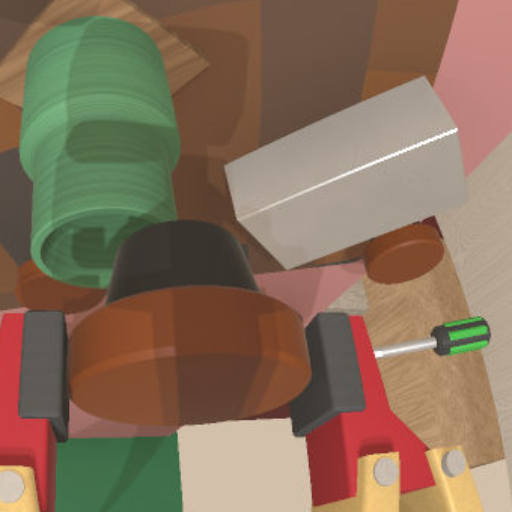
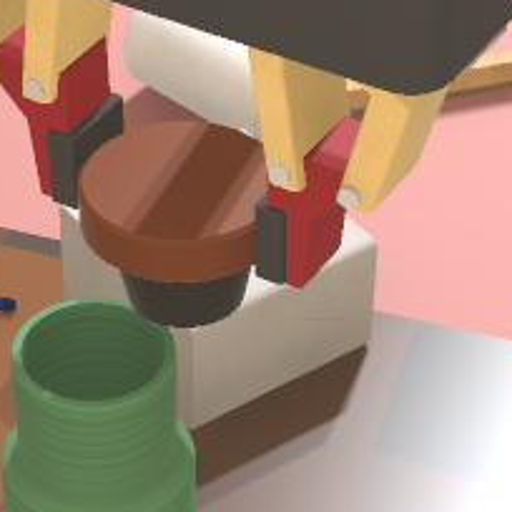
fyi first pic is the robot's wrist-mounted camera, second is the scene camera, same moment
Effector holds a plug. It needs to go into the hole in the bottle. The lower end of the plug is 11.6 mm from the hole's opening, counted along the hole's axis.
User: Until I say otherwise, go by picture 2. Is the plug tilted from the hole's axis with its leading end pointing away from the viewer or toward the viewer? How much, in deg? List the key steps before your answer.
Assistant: If it were straight, the plug would be seen about 49° from end-on
It's seen about 52° from end-on
Its back end leans 52 - 49 = 3° away from the viewer, so its leading end points toward the viewer
=> 3° toward
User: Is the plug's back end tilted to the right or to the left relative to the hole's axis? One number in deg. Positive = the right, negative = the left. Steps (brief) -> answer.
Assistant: Leading end at (186, 290)
20 mm back along its center line: (183, 212)
If it were straight, that would be at (185, 215)
The difference has a component of 2.0 px to the left
At about 4.88 px/mm, that's 2.0 / 4.88 = 0.4 mm
Its back end leans asin(0.4 / 20) = 1° that way, so its leading end points to the right
=> -1
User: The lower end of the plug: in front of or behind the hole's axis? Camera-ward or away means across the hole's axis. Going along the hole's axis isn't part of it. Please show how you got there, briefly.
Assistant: Picture 2: leading end at (186, 290), hole at (93, 350)
Picture 1: leading end at (178, 258), hole at (106, 253)
Let g be the gap along the axis, d the offset away from picture 2's camera, and s the offset to the right in picture 2
s ≈ 20.1 mm
In picture 2 it looks 11.9 mm out along the axis: 0.74 g + 0.67 d - 0.02 s = 11.9
In picture 1 it looks 1.7 mm out along the axis: 0.84 g - 0.46 d - 0.28 s = 1.7
Solving: g = 11.7 mm, d = 5.4 mm
=> behind
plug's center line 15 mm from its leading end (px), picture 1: (184, 327)
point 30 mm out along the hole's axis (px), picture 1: (113, 375)
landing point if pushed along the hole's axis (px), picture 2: (186, 331)
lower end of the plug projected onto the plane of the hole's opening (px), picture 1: (172, 211)
